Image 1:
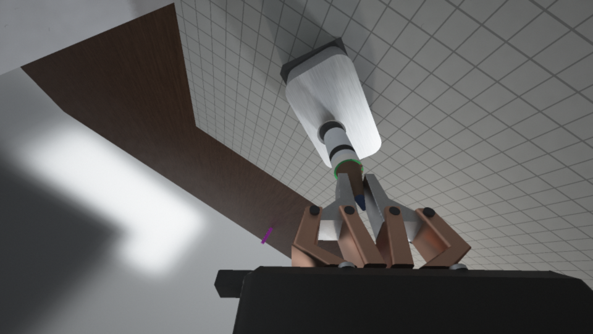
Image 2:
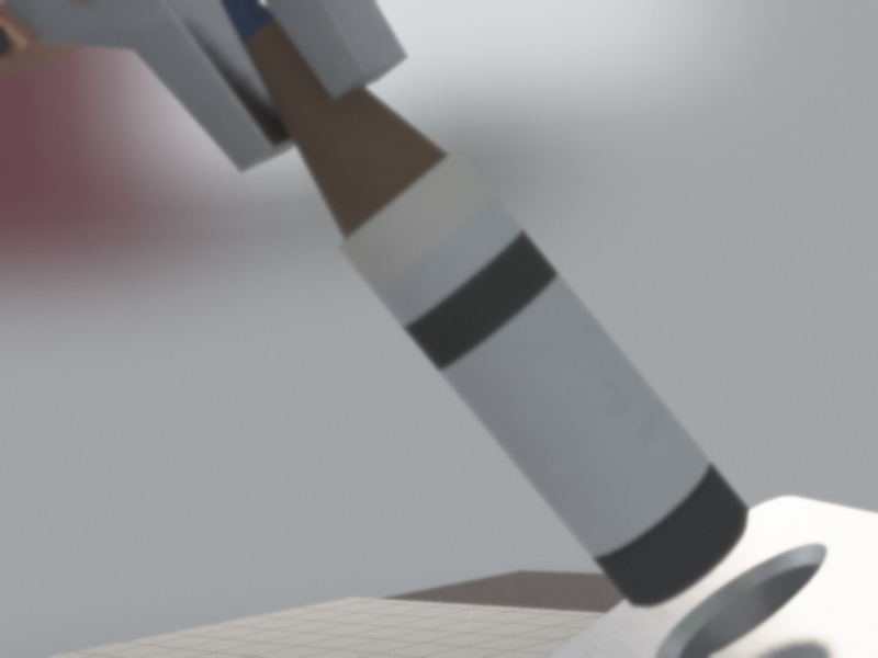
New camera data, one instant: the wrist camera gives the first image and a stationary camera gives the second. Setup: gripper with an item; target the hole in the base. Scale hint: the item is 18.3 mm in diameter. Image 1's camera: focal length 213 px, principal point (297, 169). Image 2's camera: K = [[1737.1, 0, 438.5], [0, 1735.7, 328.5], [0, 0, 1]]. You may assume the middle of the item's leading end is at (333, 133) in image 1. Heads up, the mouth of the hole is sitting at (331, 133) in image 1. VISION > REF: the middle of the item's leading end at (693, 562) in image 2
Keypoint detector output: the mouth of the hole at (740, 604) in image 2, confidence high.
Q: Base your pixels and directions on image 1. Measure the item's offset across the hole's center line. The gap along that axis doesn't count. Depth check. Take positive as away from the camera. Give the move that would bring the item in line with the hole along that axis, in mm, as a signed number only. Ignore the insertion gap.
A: +4.3
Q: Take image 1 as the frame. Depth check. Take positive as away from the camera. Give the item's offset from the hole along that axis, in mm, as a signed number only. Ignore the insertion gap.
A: -4.3
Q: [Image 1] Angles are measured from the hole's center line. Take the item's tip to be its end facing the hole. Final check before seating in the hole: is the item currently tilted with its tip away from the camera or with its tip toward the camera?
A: It is tilted with its tip 2.8° away from the camera.
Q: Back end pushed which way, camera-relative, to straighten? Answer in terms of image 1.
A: Away from the camera.
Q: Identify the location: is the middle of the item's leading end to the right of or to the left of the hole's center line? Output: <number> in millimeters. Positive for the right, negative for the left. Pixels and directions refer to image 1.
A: 1.5
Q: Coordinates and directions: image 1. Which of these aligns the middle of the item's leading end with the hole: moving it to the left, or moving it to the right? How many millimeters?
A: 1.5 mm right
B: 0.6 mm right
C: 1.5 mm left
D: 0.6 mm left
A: C
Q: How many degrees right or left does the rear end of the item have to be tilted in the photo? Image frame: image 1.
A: 3.4° left.
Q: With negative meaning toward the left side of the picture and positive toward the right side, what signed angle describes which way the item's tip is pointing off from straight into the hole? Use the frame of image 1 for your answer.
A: -3.4°
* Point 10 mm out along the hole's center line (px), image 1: (332, 139)
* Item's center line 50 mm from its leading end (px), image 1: (346, 166)
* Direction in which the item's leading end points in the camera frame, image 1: [-0.03, -0.56, 0.83]
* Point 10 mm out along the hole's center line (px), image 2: (693, 538)
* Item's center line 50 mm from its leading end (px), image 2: (429, 238)
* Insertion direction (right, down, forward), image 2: [0.58, 0.81, 0.04]
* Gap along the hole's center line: 8.5 mm
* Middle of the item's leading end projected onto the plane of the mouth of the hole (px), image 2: (735, 619)
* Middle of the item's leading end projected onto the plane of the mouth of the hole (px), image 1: (332, 128)
